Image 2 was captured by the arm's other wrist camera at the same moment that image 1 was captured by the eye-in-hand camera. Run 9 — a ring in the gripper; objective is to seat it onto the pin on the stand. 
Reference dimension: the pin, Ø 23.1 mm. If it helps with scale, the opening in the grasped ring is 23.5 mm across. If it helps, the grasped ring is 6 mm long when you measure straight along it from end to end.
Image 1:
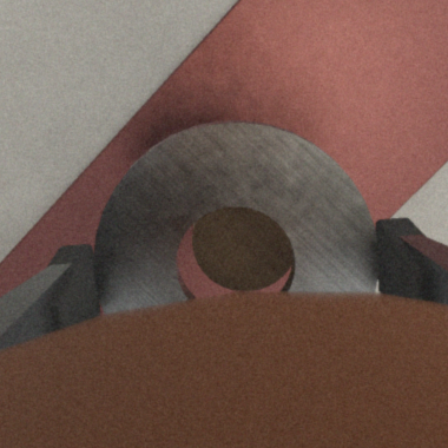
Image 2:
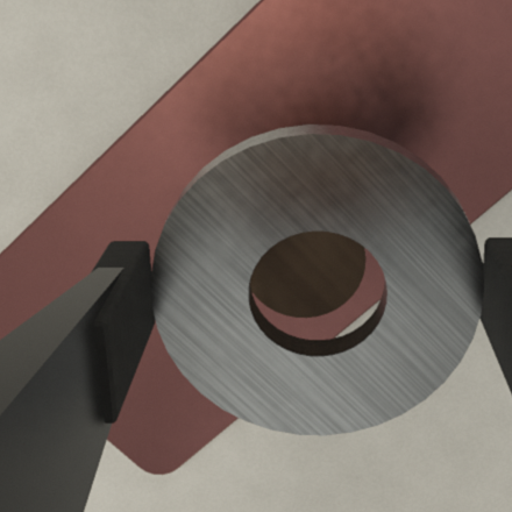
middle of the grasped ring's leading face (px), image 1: (234, 257)
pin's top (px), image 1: (245, 241)
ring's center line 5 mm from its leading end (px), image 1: (235, 263)
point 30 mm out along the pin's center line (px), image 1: (251, 290)
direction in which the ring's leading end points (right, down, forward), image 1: [0.02, -0.16, 0.99]
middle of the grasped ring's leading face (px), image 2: (317, 280)
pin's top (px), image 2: (303, 261)
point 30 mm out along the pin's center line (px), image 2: (301, 330)
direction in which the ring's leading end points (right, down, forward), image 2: [-0.01, -0.39, 0.92]
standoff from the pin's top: 10 mm
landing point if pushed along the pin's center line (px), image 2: (317, 260)
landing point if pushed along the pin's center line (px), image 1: (233, 242)

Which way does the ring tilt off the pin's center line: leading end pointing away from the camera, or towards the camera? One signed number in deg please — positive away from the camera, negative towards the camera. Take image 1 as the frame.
3

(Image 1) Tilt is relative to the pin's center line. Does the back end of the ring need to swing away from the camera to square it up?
Yes

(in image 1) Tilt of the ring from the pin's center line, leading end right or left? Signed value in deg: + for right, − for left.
0
